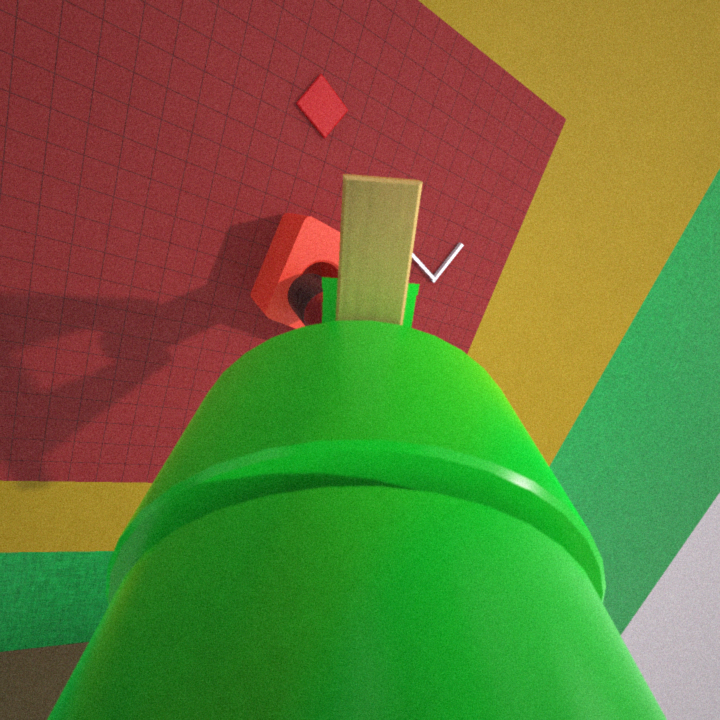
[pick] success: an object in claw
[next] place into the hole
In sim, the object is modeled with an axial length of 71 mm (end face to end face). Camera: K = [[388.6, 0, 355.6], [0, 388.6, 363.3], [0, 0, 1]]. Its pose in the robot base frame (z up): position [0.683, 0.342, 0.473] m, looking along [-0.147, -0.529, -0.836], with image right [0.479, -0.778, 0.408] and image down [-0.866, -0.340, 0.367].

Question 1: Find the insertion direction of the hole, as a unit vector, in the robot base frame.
[0.00, 0.00, -1.00]
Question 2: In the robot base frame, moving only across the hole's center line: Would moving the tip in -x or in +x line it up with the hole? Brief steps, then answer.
Move right ≈ 7.6 mm, along [0.52, -0.85, 0.00]
Move down in the image ≈ -3.0 mm, along [-0.85, -0.52, 0.00]
x: 7.6 × 0.52 + -3.0 × -0.85 = 6.5 mm
So: +x
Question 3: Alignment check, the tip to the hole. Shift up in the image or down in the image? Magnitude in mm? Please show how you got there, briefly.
Tip at (309, 294), hole at (322, 286)
Gap along the axis ≈ 2.5 mm
Pushed straight in, it lands at (307, 293)
Its miss has a component of 6.1 px down in the image
Scale that way ≈ 2.06 px/mm
Offset = 6.1 / 2.06 = 3.0 mm
So: Up, 3.0 mm
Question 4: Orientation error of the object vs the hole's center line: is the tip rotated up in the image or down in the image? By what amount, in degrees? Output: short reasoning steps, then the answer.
Tip at (309, 294)
10 mm back along its center line: (315, 302)
If it were straight, that would be at (315, 299)
The difference has a component of 2.3 px down in the image
At about 2.16 px/mm, that's 2.3 / 2.16 = 1.1 mm
Its rear end leans asin(1.1 / 10) = 6° that way, so its tip points up in the image
So: Up, 6 deg
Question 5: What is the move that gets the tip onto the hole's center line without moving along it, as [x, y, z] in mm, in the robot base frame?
[6.5, -4.9, 0.0]
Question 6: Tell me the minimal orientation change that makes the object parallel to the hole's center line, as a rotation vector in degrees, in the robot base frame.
[-3, 5, 0]
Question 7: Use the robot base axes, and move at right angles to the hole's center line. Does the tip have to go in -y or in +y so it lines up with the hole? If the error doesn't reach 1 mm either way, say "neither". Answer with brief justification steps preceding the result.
Move right ≈ 7.6 mm, along [0.52, -0.85, 0.00]
Move down in the image ≈ -3.0 mm, along [-0.85, -0.52, 0.00]
y: 7.6 × -0.85 + -3.0 × -0.52 = -4.9 mm
So: -y
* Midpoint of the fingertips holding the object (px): (354, 340)
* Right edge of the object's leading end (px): (329, 292)
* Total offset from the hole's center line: 8.2 mm
